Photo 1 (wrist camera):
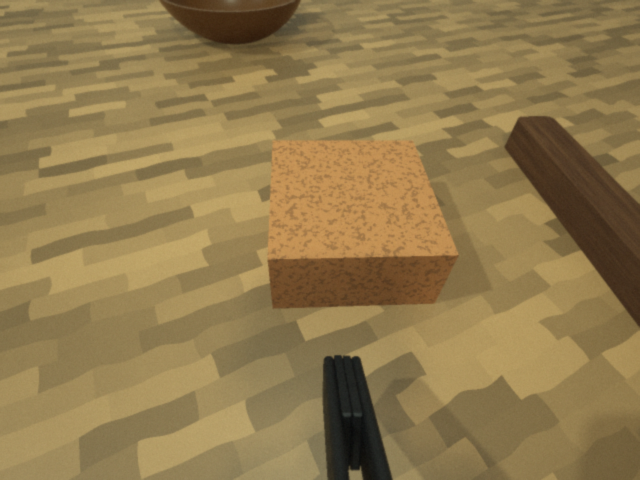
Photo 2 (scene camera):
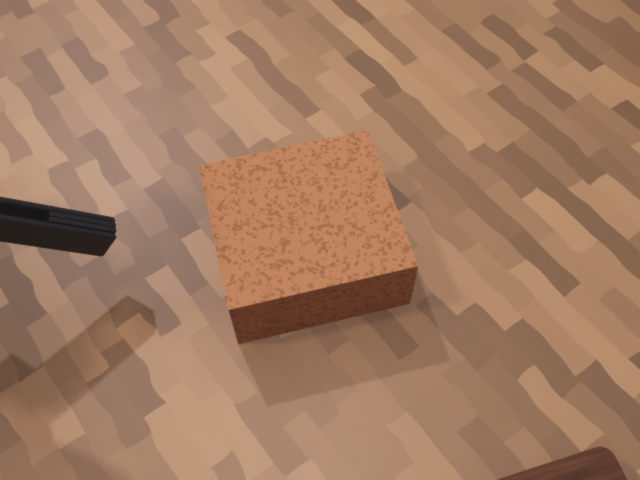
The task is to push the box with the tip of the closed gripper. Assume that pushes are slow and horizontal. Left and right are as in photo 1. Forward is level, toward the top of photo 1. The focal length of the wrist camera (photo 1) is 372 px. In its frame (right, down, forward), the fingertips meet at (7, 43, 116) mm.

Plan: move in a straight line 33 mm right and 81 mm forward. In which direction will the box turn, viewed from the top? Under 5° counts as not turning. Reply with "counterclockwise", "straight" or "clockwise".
counterclockwise

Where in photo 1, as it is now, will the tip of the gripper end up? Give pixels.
(406, 204)

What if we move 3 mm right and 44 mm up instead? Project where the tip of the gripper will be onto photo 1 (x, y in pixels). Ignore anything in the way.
(371, 302)

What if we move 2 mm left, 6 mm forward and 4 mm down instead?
(333, 364)
